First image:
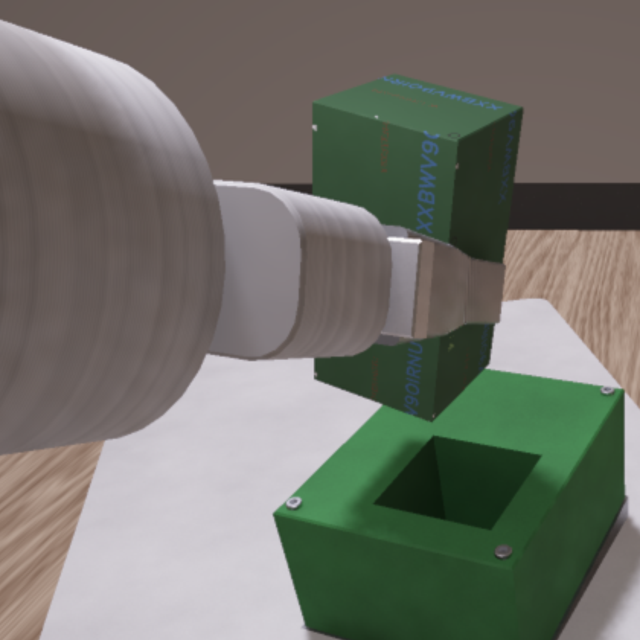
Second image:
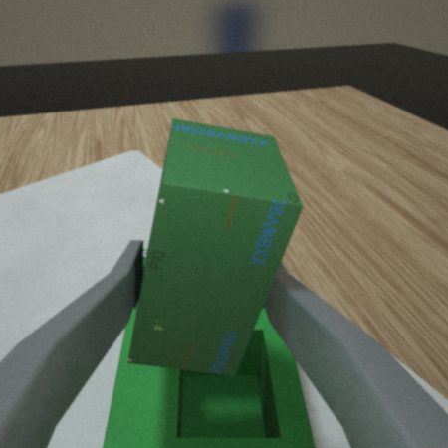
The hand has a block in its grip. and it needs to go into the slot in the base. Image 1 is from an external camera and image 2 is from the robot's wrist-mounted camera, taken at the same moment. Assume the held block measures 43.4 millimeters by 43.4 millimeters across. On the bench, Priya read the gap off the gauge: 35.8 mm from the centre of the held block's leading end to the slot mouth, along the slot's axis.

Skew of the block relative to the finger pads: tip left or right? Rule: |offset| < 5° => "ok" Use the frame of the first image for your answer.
Left

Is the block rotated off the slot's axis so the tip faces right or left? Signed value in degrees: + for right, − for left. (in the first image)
-11

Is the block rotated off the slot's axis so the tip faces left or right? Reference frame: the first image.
Left

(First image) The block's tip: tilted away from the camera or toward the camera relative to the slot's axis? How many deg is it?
Away, 4°

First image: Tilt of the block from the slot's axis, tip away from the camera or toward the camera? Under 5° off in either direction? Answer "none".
none

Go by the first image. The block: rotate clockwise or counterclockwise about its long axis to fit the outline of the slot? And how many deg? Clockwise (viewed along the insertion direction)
0°

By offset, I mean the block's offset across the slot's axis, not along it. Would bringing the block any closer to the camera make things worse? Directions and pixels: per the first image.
No

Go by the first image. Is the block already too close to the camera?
No
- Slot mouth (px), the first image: [459, 479]
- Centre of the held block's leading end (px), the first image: [405, 372]
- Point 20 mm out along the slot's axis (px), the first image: [453, 430]
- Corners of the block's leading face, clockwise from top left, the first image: [313, 380], [381, 328], [489, 364], [432, 423]
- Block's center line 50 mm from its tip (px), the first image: [414, 232]
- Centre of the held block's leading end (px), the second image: [183, 317]
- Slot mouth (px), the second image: [225, 377]
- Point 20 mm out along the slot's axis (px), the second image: [226, 353]
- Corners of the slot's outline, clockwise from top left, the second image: [181, 329], [263, 329], [280, 437], [176, 437]
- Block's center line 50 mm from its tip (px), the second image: [206, 234]
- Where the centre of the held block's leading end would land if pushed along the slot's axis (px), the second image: [185, 361]
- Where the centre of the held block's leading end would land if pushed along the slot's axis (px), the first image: [419, 458]

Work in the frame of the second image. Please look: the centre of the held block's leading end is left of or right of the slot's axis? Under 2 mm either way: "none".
Left

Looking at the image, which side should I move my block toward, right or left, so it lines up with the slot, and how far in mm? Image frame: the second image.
Right, 20 mm

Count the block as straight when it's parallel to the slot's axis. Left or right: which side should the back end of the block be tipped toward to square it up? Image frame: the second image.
Left

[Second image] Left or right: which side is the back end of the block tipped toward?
Right
